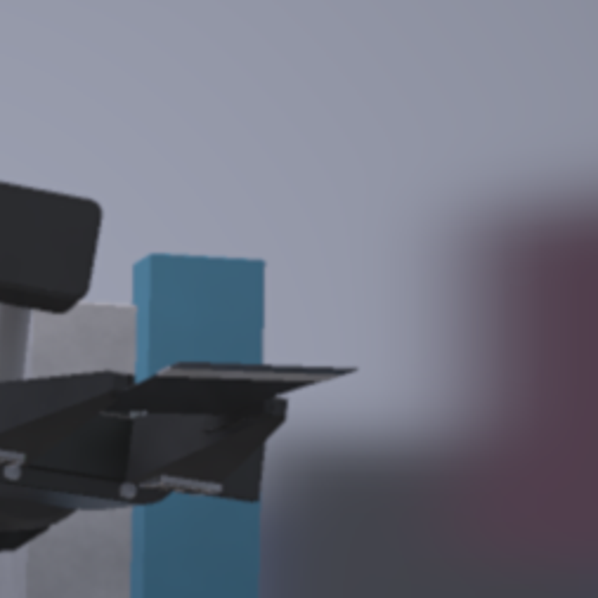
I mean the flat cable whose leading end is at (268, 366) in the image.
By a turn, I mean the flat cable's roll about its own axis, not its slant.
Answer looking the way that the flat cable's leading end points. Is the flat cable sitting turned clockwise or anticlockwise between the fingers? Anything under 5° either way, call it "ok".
clockwise

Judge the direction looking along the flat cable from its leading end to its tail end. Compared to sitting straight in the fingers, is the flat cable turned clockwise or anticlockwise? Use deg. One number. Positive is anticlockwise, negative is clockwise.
7

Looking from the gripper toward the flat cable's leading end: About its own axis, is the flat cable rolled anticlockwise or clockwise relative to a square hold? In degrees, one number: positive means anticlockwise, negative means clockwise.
-7
